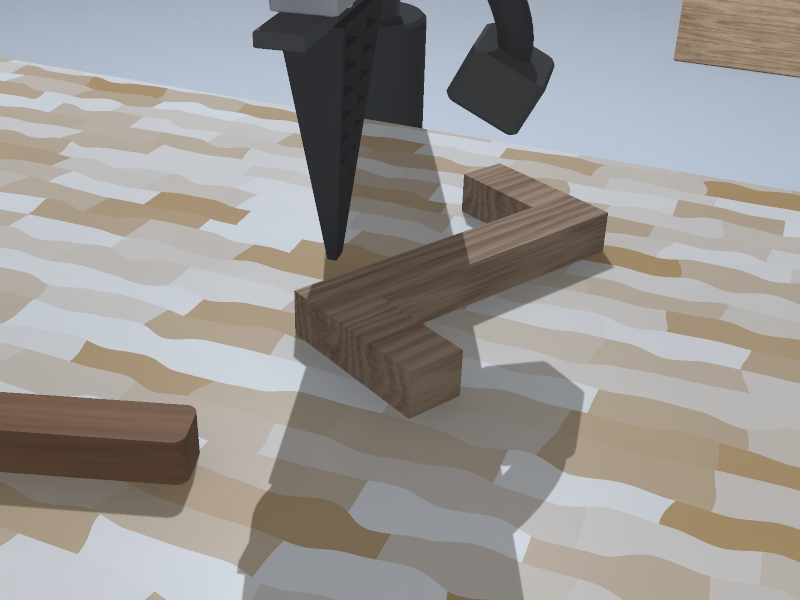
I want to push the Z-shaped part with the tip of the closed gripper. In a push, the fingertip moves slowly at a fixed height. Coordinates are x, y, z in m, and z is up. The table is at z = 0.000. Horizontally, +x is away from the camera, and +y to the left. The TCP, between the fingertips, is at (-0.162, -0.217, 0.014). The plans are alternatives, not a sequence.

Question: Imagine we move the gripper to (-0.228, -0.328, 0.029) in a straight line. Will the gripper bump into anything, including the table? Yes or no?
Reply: Yes

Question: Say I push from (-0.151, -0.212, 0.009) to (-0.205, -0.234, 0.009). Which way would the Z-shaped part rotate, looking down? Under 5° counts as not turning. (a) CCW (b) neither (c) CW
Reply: a

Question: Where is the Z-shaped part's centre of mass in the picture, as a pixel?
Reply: (462, 269)

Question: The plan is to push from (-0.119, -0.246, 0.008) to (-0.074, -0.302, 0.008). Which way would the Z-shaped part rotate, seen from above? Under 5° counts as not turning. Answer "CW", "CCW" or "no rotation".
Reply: CW

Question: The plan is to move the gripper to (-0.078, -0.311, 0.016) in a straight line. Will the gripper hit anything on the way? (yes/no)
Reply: yes

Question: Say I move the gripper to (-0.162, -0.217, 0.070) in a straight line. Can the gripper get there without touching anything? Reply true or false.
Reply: true

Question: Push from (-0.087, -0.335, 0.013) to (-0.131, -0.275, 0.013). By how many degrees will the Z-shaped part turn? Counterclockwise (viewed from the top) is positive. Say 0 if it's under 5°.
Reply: 11

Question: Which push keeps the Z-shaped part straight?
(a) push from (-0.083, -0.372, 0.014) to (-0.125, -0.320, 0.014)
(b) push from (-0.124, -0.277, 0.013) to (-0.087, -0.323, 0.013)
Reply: (a)

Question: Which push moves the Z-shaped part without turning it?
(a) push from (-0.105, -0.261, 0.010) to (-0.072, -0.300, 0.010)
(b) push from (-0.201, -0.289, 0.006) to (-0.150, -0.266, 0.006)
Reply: (b)

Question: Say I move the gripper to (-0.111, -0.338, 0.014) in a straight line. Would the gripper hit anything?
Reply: Yes.

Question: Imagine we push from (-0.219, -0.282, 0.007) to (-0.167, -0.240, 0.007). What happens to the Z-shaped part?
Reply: It slides, and turns clockwise by about 20° (seen from above).

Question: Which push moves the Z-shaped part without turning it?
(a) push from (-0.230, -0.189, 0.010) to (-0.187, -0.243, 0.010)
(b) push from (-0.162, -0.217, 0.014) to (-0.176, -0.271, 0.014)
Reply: (a)
